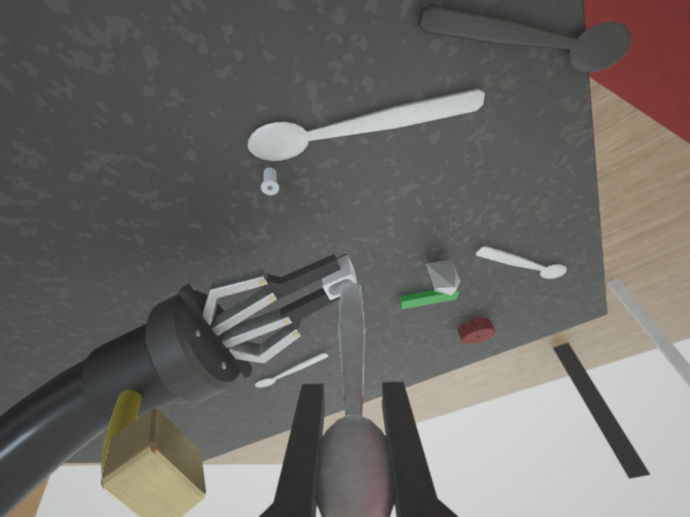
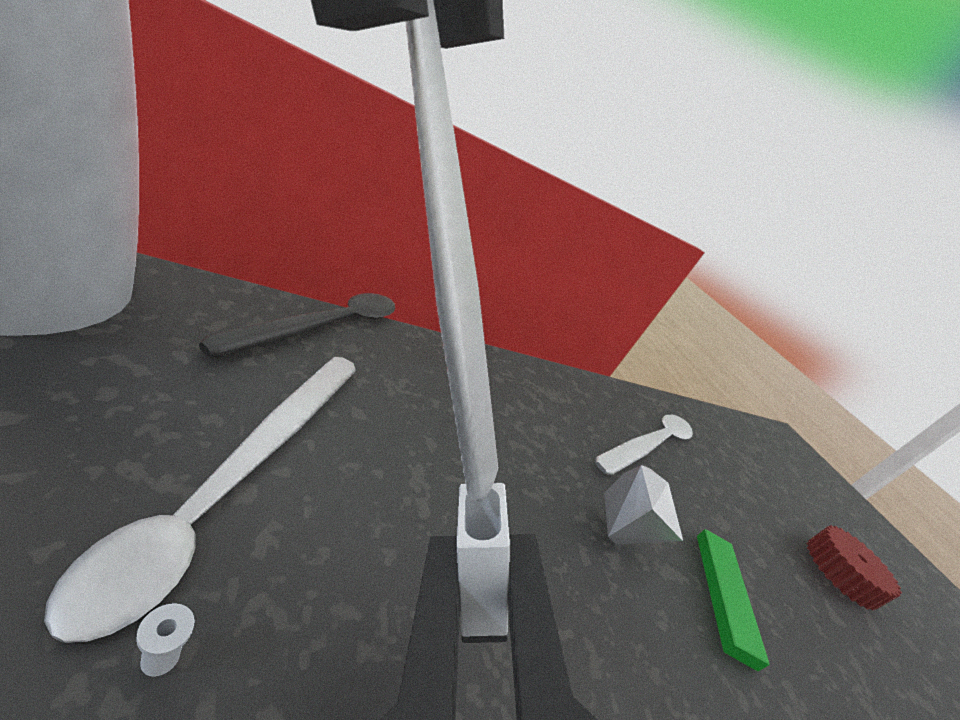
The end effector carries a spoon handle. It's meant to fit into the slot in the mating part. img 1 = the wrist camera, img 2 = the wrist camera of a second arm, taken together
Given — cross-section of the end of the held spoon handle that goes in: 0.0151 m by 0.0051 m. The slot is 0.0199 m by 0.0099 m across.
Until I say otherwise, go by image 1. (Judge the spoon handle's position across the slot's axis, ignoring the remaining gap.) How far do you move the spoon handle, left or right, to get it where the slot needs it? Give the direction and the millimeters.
7.7 mm left

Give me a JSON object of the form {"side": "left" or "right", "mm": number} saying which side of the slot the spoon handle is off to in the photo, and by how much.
{"side": "right", "mm": 7.7}

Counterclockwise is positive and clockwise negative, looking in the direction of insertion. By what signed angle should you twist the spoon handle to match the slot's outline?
+24°

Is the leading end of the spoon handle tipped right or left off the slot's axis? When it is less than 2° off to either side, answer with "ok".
Right

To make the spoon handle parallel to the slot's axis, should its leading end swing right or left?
Left

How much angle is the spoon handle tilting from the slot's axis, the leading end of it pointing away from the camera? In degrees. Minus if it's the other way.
4

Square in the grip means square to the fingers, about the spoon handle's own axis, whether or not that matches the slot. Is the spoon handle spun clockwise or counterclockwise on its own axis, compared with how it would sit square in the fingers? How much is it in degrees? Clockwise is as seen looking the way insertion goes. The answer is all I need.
Clockwise, 2°

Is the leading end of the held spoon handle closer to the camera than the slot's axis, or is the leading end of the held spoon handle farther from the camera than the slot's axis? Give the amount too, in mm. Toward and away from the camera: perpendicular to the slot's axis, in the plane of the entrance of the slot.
Closer, 1.5 mm

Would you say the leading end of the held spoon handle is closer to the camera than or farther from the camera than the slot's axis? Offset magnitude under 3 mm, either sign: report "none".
none
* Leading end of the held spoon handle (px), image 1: (350, 284)
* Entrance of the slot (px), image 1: (340, 287)
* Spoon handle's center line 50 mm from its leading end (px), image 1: (351, 319)
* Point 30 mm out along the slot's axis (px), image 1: (343, 309)
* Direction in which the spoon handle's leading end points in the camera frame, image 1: [-0.01, -0.35, 0.94]
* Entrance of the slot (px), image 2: (482, 511)
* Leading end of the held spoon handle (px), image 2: (484, 490)
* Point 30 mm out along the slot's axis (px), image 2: (481, 420)
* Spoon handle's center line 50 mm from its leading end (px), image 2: (463, 337)
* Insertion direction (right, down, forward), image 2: [0.01, 0.90, 0.43]
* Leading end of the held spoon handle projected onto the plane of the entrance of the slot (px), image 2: (484, 491)
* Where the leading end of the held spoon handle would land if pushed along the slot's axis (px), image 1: (350, 283)

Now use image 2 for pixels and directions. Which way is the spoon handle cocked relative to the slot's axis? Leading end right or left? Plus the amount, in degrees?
Right, 5°
